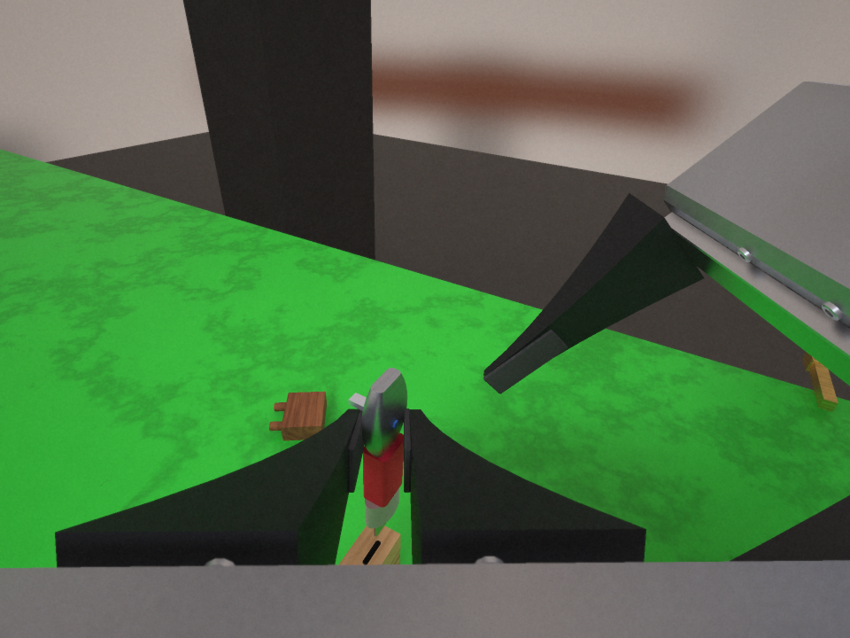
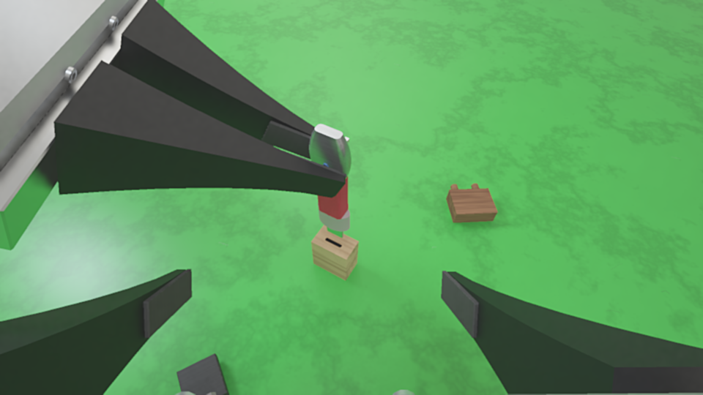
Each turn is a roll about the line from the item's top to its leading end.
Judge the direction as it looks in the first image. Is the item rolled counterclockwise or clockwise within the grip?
clockwise
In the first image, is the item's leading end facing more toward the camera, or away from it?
away
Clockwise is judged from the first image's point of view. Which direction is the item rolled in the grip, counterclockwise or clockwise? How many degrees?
clockwise, 30°
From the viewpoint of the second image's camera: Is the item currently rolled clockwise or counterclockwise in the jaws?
clockwise
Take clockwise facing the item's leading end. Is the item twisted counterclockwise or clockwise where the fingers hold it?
counterclockwise
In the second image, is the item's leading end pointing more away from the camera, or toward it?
away
